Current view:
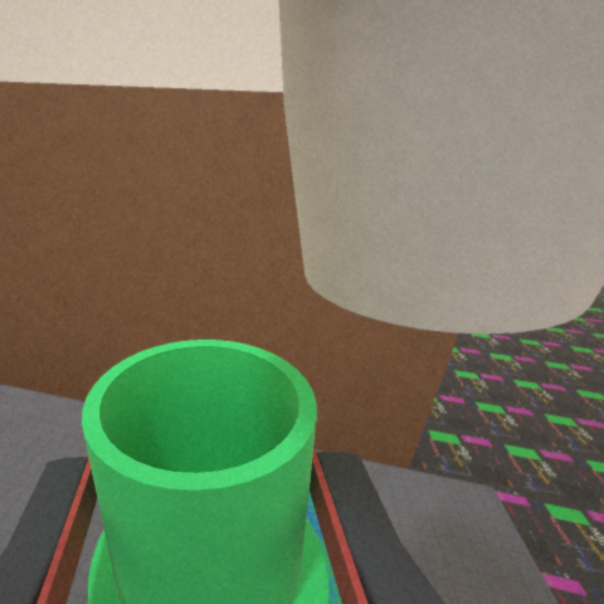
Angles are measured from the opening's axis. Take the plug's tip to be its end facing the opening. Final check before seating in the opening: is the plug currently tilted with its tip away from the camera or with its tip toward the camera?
It is tilted with its tip 4° away from the camera.
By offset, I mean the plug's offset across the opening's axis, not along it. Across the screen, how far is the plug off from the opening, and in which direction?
30.8 mm to the right
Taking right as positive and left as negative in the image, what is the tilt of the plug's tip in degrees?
3°
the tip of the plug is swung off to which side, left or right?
right
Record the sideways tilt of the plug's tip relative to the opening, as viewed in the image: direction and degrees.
Right, 3°
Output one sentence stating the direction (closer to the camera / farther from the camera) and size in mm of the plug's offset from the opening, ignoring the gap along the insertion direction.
The plug is 3.7 mm closer to the camera.
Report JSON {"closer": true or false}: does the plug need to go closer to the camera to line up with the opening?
{"closer": false}
